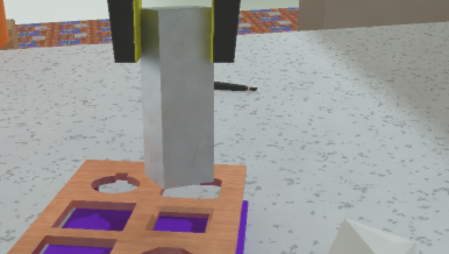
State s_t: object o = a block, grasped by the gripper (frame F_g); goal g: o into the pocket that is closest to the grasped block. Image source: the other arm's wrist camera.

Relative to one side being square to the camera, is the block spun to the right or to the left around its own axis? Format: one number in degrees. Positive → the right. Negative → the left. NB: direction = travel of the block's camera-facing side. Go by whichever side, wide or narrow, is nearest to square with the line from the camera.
22

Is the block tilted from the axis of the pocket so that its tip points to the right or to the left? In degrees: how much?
Right, 1°

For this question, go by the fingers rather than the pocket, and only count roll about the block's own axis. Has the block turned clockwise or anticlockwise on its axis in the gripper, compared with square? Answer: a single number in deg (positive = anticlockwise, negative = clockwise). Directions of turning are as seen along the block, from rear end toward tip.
27
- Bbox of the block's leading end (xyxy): [144, 168, 214, 189]
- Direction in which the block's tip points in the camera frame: [0.03, 0.93, 0.36]

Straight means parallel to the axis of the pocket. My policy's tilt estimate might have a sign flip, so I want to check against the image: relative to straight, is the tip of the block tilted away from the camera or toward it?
The tip is tilted toward the camera.
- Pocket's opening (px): (180, 218)

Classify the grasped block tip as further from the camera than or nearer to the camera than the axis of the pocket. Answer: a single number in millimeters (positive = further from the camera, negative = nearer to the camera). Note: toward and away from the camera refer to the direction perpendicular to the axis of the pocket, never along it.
-3.3

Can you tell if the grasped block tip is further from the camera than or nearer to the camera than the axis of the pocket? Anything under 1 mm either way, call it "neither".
Nearer
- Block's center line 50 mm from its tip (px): (176, 61)

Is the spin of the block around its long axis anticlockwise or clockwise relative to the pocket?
Anticlockwise
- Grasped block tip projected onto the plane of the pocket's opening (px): (179, 221)
